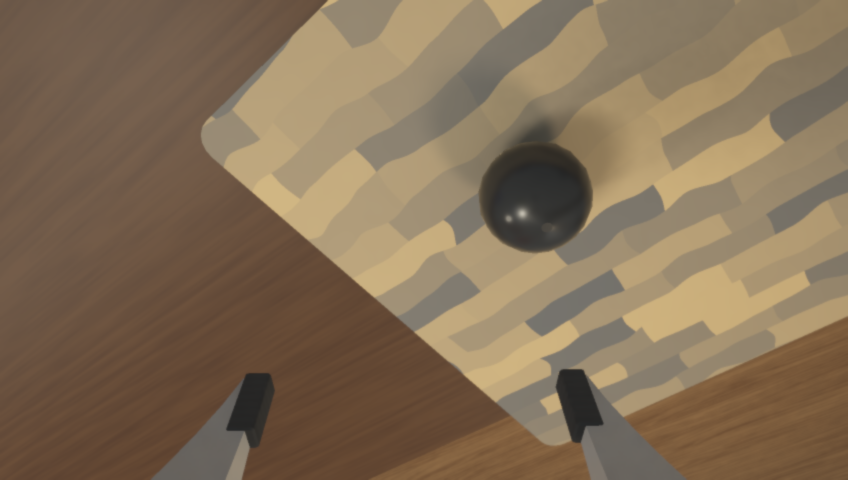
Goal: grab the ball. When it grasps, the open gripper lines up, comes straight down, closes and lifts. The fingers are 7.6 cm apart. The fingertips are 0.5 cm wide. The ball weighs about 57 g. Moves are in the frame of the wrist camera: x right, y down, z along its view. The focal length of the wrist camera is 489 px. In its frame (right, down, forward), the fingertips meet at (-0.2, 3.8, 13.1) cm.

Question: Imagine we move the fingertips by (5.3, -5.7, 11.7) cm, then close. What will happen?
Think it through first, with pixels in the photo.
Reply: Open fingertips: (450, 201) and (599, 201)
Their height above the table: 3.0 cm
Way in: clear.
The fingers overlap it by 2.6 cm from their tips.
Width at the pads: 5.6 cm
Once gripped, the pads press on it about 10° from head-on.
Weight: about 57 g
Center of mass: (534, 197), 0.1 cm horizontally from the middle of where it's gripped
The pads can hold that.
Answer: It's held firmly, and lifts cleanly.

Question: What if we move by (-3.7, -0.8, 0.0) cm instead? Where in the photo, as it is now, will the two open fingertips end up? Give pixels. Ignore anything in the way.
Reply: (135, 352) and (420, 349)

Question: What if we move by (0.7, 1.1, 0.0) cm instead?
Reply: (300, 424) and (583, 420)
